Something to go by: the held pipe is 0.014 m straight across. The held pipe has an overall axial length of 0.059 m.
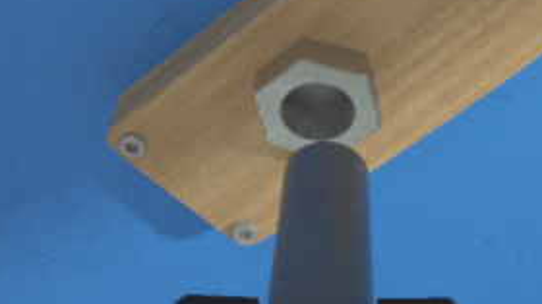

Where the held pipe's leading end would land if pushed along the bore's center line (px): (329, 88)
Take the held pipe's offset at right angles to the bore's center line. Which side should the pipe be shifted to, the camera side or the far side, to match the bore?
The far side, 6 mm.
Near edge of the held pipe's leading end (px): (327, 141)
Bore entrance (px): (317, 112)
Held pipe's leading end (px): (326, 177)
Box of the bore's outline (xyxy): [279, 82, 355, 140]
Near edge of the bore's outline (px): (318, 82)
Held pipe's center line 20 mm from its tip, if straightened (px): (323, 266)
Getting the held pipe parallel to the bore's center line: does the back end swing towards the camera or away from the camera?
Away
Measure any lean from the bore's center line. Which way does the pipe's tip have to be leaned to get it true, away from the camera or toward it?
Toward
